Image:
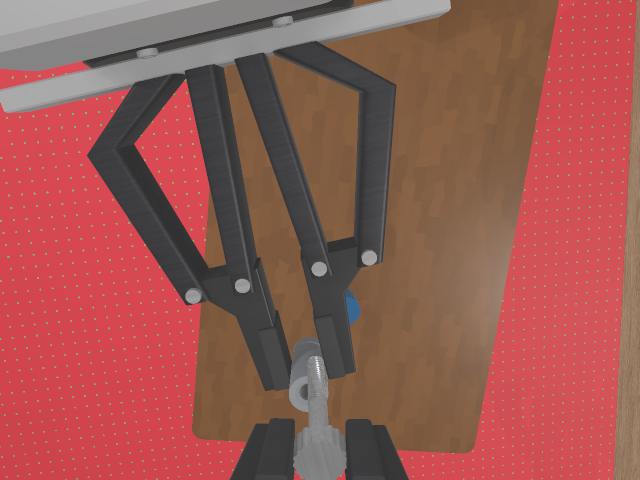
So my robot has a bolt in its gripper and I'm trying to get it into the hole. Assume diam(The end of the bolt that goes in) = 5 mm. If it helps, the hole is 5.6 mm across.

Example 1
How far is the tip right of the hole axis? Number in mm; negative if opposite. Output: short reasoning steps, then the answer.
Tip at (315, 362), hole at (308, 394)
Gap along the axis ≈ 1.9 mm
Pushed straight in, it lands at (315, 359)
Its miss has a component of 6.7 px right
Scale that way ≈ 3.33 px/mm
Offset = 6.7 / 3.33 = 2.0 mm
=> +2.0
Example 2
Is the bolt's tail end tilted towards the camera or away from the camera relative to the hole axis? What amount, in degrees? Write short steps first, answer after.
If it were straight, the bolt would be seen about 28° from end-on
It's seen about 36° from end-on
Its tail end leans 36 - 28 = 8° away from the camera, so its tip points towards the camera
=> 8° away
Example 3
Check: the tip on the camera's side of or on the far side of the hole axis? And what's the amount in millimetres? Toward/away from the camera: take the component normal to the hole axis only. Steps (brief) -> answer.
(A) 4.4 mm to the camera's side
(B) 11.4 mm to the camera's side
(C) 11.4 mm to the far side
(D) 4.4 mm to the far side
Tip at (315, 362), hole at (308, 394)
Gap along the axis ≈ 1.9 mm
Pushed straight in, it lands at (315, 359)
Its miss has a component of 34.9 px towards the camera
Scale that way ≈ 3.05 px/mm
Offset = 34.9 / 3.05 = 11.4 mm
=> B
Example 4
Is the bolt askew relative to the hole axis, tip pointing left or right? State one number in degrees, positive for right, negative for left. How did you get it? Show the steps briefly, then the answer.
Tip at (315, 362)
30 mm back along its center line: (319, 443)
If it were straight, that would be at (316, 428)
The difference has a component of 3.7 px right
At about 4.41 px/mm, that's 3.7 / 4.41 = 0.8 mm
Its tail end leans asin(0.8 / 30) = 2° that way, so its tip points left
=> -2
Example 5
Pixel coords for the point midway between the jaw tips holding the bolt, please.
(320, 445)
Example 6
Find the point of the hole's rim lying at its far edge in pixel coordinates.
(308, 402)
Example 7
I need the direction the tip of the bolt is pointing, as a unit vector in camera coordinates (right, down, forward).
[-0.04, -0.32, 0.95]
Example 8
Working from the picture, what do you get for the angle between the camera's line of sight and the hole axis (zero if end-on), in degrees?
32
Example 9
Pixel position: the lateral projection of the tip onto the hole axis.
(308, 397)
